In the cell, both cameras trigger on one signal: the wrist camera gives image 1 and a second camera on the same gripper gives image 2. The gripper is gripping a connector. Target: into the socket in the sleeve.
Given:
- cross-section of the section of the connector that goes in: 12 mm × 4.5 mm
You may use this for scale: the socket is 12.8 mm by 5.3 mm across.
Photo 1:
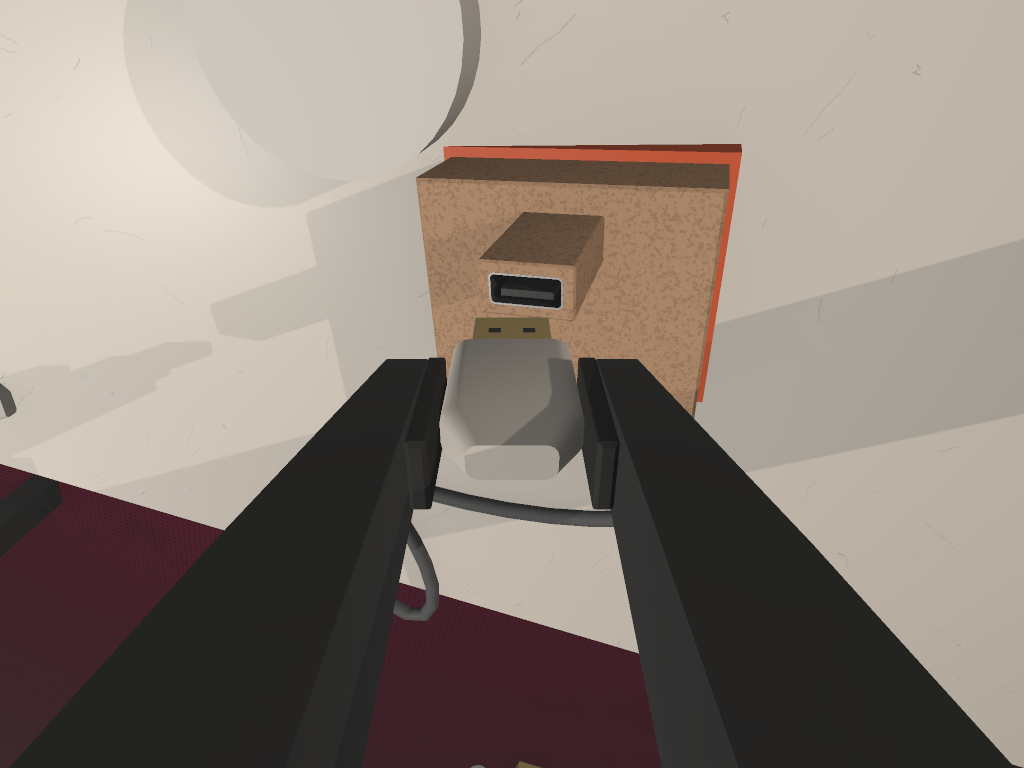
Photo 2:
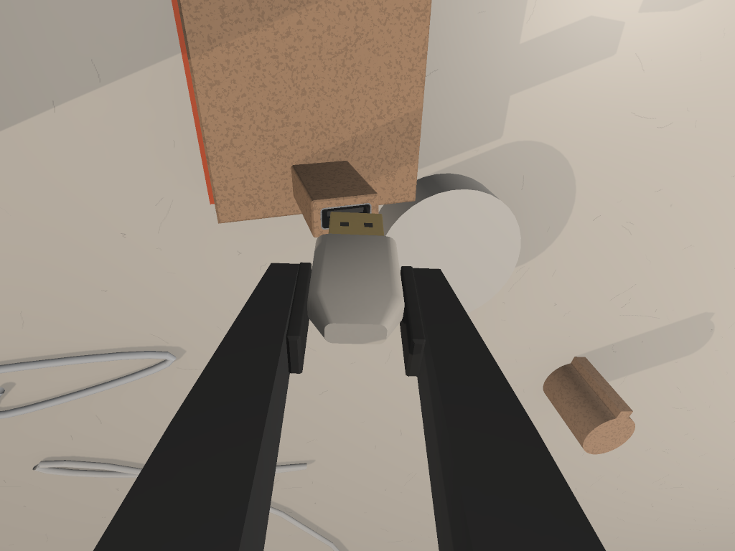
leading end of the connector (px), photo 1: [511, 329]
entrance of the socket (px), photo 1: [525, 291]
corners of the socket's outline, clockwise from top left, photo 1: [489, 274], [561, 279], [561, 308], [491, 301]
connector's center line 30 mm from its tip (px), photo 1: [511, 425]
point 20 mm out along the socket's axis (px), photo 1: [488, 344]
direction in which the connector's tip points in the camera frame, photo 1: [0.00, -0.47, 0.88]
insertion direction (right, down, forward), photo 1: [0.29, -0.52, 0.80]
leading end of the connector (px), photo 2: [356, 220]
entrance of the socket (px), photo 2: [346, 216]
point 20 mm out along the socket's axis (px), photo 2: [371, 253]
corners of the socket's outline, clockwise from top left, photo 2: [321, 209], [370, 204], [369, 222], [322, 228]
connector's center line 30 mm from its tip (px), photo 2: [355, 303]
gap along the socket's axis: 9.2 mm
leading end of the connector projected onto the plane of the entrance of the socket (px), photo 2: [345, 205]
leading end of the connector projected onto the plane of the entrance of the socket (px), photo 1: [527, 306]
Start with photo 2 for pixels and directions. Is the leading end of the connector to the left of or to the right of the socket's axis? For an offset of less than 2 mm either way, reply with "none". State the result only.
none
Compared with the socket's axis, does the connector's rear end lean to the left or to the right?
left
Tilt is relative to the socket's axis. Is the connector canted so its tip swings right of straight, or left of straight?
Right
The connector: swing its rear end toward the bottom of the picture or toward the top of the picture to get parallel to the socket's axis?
up
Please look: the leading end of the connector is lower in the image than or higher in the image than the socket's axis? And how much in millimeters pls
higher, 2.9 mm
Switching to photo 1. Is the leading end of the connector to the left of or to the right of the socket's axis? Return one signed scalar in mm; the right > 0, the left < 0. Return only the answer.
0.3
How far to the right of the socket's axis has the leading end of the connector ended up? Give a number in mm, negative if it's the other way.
0.3
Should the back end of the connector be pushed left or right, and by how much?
Left, 17°
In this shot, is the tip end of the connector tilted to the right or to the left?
It's tilted to the left.
